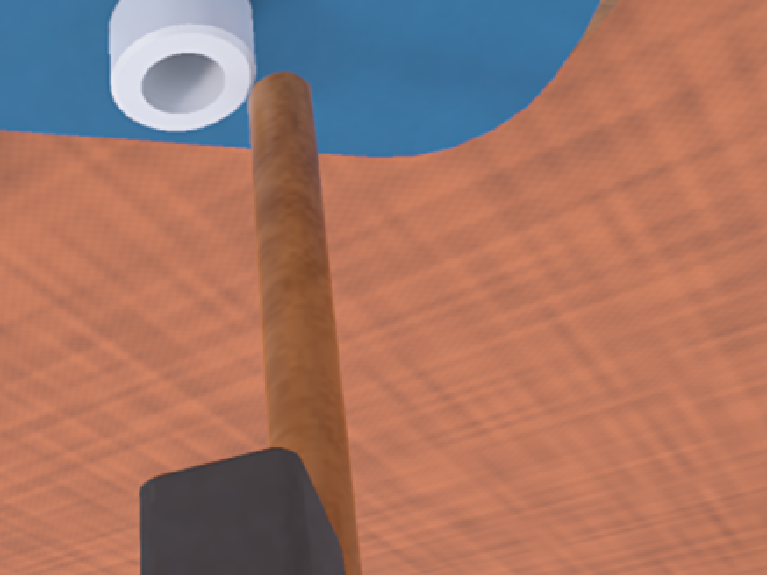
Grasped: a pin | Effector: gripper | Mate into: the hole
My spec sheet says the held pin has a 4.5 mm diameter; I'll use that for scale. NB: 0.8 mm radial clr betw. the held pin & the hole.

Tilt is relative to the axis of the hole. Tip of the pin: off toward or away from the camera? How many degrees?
Away, 13°
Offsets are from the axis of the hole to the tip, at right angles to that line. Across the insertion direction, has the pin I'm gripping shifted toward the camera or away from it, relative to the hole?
It has shifted away from the camera.
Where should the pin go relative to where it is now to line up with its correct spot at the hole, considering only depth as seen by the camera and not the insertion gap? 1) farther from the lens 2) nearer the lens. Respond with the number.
2
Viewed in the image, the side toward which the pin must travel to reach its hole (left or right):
Left
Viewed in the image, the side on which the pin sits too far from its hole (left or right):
Right
